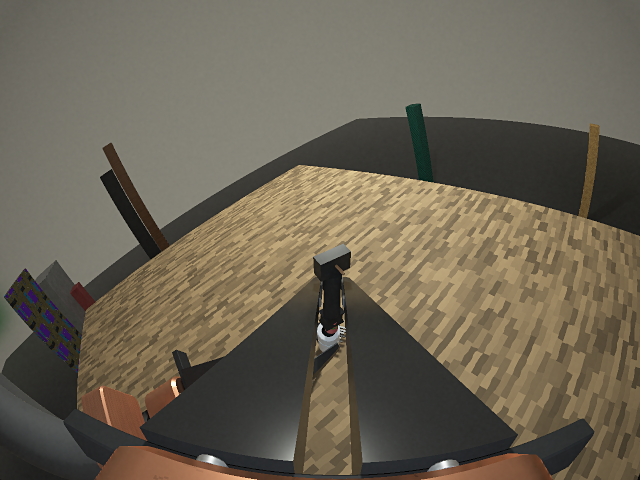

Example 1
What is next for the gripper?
Tilt the held insert's tail end 10 deg nearer to the camera, pivoting on its leading end. Shift the held insert 1.7 mm to the left and 1.0 mm nearer to the camera. Then guide it straight in.
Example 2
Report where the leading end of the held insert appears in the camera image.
(331, 328)
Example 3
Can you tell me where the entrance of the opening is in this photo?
(328, 330)
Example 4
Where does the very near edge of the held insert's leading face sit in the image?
(331, 333)
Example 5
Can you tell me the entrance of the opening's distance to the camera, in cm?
17.9 cm
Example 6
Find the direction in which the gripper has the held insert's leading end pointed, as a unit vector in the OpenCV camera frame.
[0.02, 0.77, 0.64]
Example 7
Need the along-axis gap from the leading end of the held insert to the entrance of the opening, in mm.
0.8
